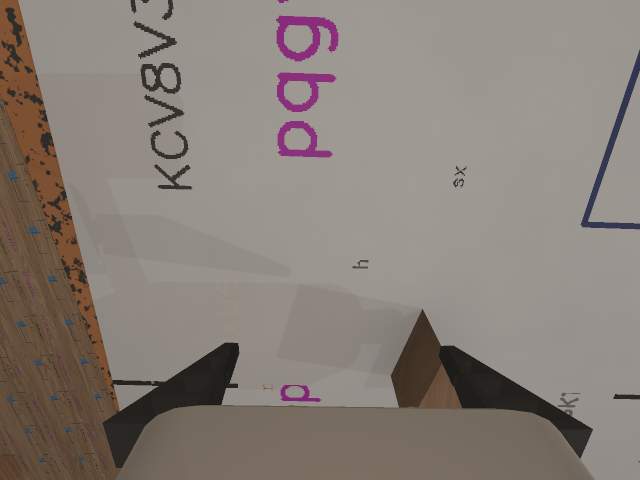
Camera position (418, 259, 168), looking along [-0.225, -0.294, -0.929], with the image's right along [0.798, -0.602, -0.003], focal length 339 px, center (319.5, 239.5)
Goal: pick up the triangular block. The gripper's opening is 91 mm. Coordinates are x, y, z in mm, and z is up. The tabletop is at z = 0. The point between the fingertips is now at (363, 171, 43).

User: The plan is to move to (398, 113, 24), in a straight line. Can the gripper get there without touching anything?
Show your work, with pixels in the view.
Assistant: Path of the gripper's tip: (339, 349) to (454, 364)
Height above the table: 43 mm to 24 mm
Nothing is in the way.
Answer: Yes
